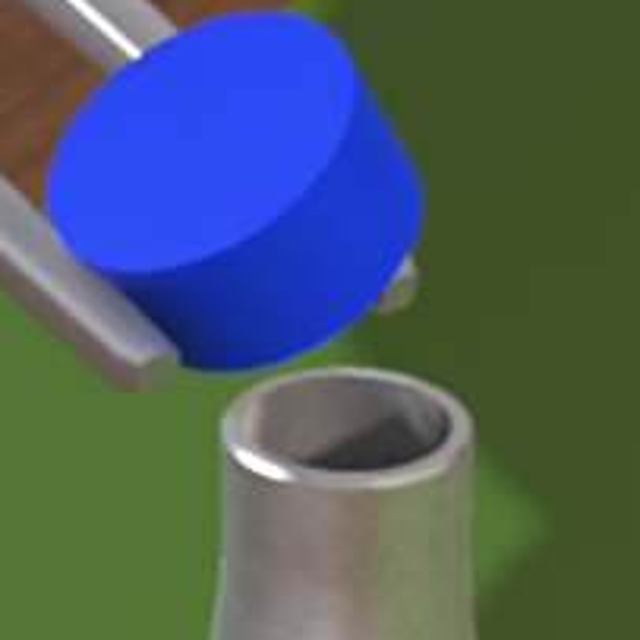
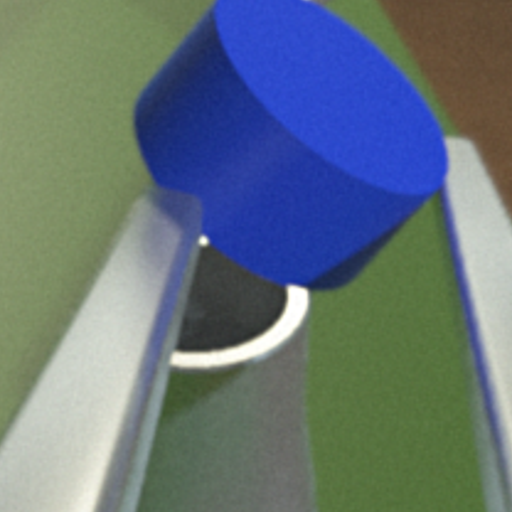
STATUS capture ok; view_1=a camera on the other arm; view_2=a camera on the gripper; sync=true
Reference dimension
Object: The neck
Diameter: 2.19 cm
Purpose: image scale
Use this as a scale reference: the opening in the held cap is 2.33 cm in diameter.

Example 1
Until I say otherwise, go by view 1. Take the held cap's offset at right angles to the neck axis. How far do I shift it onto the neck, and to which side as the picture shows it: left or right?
6.4 mm to the right
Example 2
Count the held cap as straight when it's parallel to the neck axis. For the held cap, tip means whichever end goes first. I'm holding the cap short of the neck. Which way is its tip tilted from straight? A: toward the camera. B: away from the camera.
B
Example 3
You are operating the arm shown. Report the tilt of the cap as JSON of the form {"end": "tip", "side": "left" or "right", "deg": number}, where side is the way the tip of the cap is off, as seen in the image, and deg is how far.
{"end": "tip", "side": "right", "deg": 26}
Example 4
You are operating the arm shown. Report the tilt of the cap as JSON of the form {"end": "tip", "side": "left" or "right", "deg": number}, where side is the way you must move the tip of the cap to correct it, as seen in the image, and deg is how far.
{"end": "tip", "side": "left", "deg": 26}
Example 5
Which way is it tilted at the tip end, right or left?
right
